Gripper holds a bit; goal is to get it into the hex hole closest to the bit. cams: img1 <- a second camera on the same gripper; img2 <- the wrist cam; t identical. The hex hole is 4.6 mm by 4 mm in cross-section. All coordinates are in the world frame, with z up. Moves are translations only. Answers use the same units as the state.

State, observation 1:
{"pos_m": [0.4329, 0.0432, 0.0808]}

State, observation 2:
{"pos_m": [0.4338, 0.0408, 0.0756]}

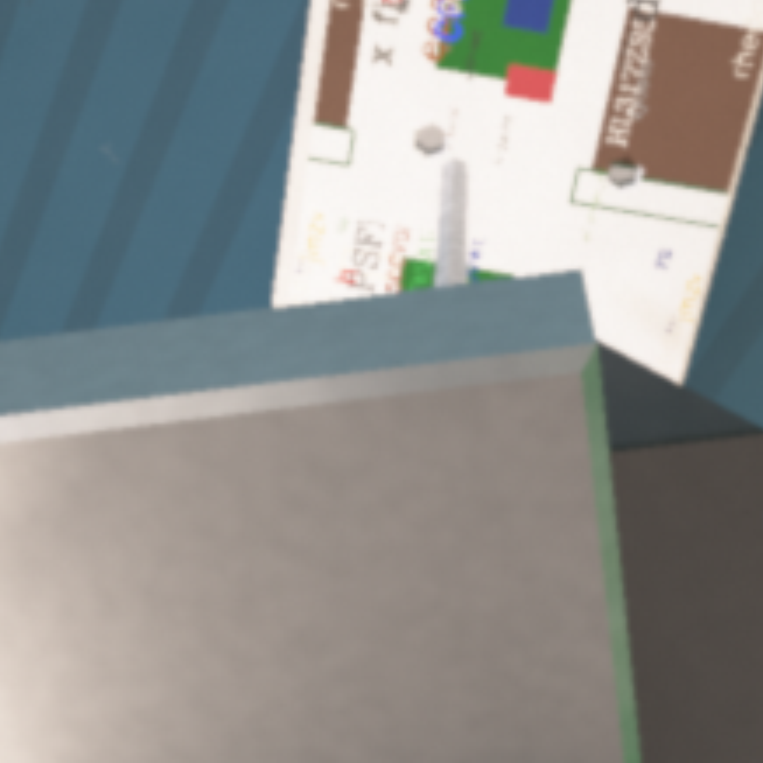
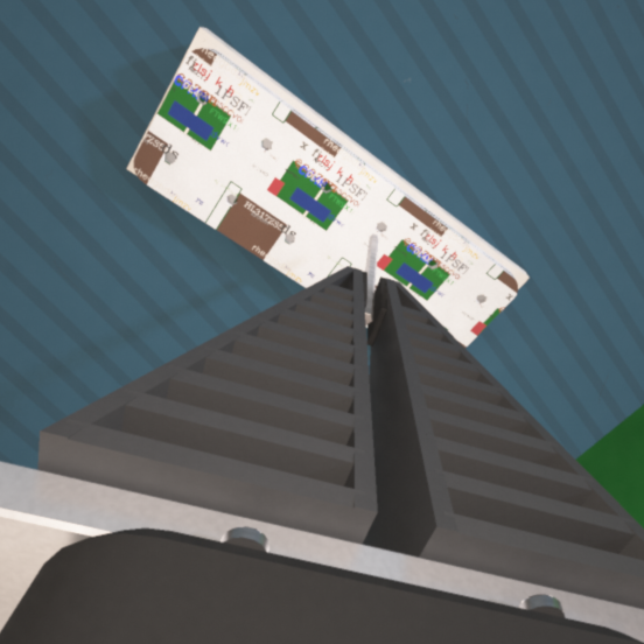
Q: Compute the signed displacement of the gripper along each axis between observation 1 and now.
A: [0.0009, -0.0024, -0.0052]
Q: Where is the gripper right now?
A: [0.4338, 0.0408, 0.0756]
